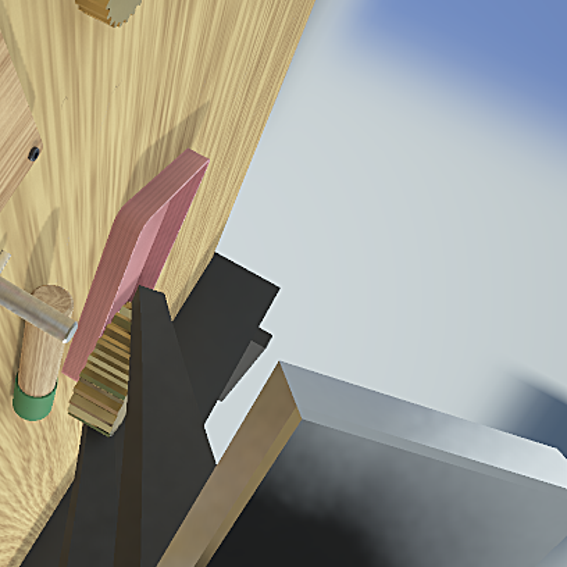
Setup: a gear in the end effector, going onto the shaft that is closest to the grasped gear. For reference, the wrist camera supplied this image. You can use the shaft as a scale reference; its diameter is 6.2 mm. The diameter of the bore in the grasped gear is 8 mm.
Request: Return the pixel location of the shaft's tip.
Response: (71,333)

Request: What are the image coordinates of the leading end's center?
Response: (100,357)

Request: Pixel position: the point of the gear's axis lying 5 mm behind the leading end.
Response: (117,367)

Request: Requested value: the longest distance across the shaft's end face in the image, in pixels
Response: 21

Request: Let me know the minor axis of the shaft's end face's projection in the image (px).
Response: 4

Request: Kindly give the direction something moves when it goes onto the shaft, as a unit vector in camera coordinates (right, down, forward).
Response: [-0.85, -0.50, 0.17]

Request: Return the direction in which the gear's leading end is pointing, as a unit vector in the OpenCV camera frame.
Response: [-0.87, -0.46, 0.17]

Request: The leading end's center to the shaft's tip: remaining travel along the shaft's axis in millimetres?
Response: 9 mm

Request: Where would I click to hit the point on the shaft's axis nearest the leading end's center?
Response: (101,351)

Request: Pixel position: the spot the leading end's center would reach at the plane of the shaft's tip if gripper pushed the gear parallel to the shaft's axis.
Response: (71,340)

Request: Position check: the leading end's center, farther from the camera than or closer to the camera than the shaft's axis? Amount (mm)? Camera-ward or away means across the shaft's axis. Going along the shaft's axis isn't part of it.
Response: 3 mm farther

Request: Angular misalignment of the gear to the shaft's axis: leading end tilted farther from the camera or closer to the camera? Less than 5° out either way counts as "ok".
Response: ok

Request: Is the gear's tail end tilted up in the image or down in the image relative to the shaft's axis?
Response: up

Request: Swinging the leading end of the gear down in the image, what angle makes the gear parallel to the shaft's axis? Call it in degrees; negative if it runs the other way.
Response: -2
